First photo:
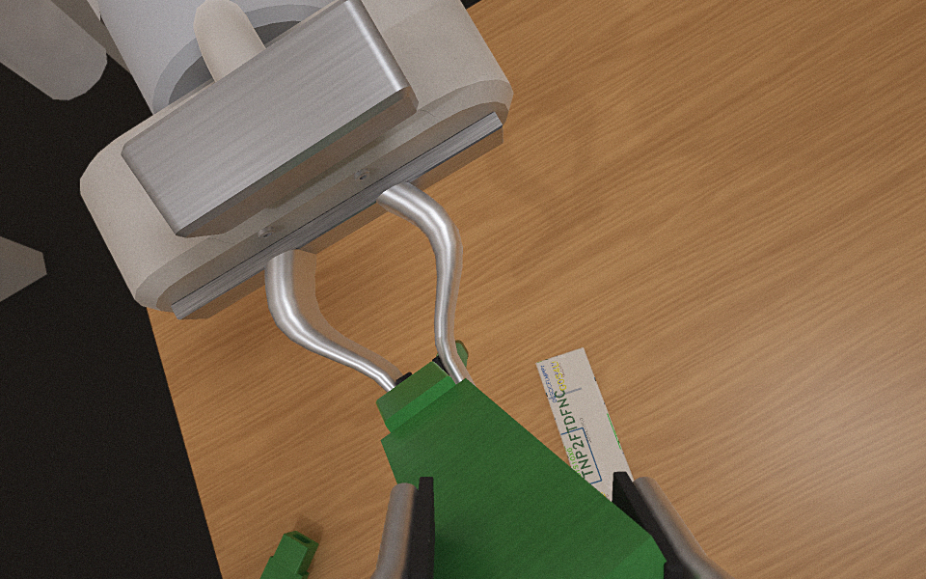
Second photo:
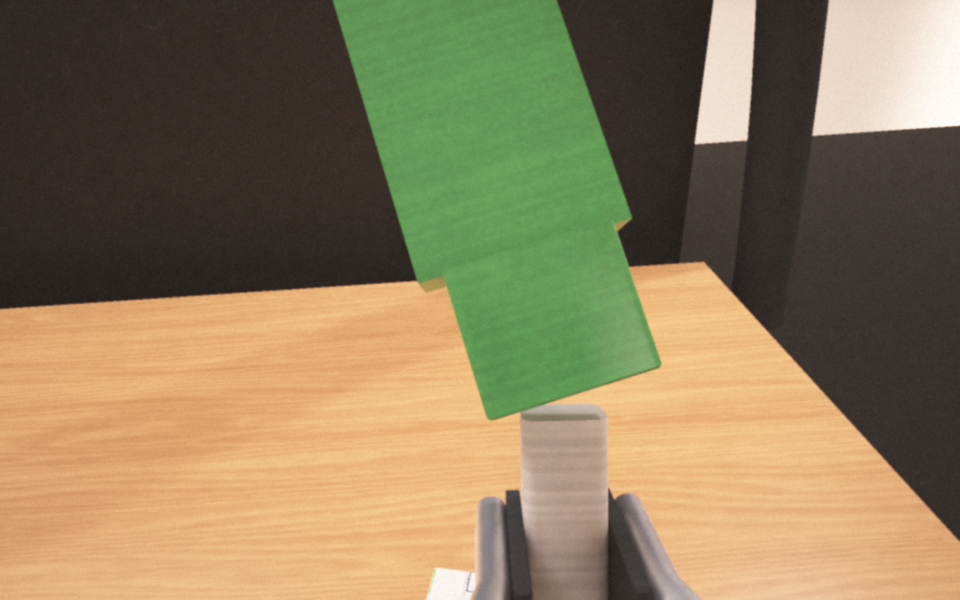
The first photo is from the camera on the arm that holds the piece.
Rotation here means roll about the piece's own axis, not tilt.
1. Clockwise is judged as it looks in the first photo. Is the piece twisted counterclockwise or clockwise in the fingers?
counterclockwise
